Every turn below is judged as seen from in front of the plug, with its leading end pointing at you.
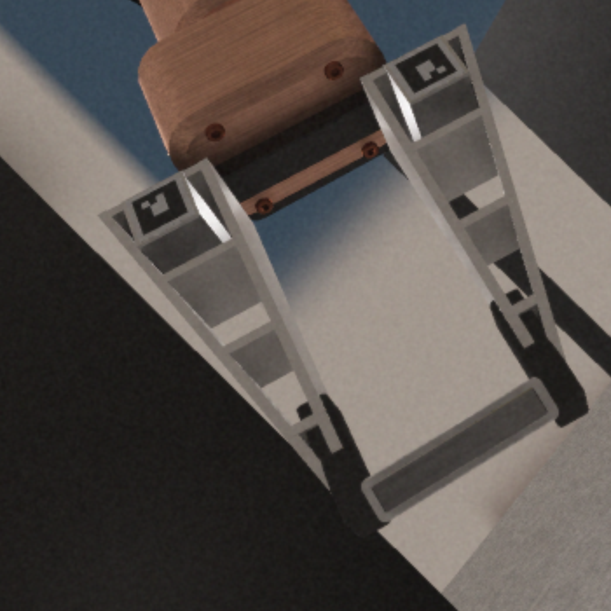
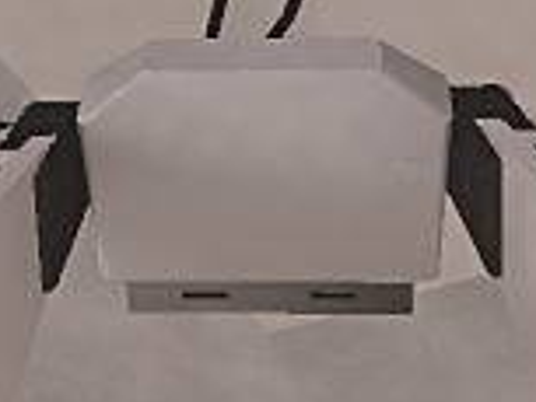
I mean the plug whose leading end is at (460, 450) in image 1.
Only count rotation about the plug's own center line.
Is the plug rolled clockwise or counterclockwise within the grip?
Counterclockwise

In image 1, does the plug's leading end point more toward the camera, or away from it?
Toward

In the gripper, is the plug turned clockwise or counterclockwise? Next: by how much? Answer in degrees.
Counterclockwise, 3 degrees
